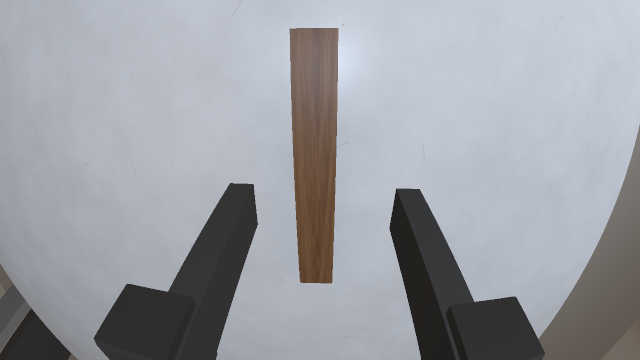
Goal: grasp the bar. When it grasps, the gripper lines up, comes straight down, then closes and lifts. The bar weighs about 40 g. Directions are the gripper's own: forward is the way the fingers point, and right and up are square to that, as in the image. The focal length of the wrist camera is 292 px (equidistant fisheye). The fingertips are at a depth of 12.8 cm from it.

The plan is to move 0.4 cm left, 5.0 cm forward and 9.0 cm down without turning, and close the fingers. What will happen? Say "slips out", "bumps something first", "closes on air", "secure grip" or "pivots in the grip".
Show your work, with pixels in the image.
Open fingertips: (276, 269) and (357, 272)
Their height above the table: 0.5 cm
Way in: clear.
The fingers overlap it by 1.2 cm from their tips.
Width at the pads: 2.3 cm
Once gripped, the pads press on it head-on.
Weight: about 40 g
Center of mass: (315, 175), 7.9 cm horizontally from the middle of where it's gripped
The pads can hold that.
Answer: secure grip

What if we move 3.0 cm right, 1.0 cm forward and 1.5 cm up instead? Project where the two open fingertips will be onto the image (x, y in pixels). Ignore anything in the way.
(324, 166) and (453, 171)

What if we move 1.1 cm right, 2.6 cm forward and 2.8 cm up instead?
(285, 126) and (410, 131)

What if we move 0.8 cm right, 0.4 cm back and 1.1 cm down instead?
(274, 230) and (408, 234)

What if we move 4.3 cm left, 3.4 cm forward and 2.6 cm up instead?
(190, 127) and (300, 126)
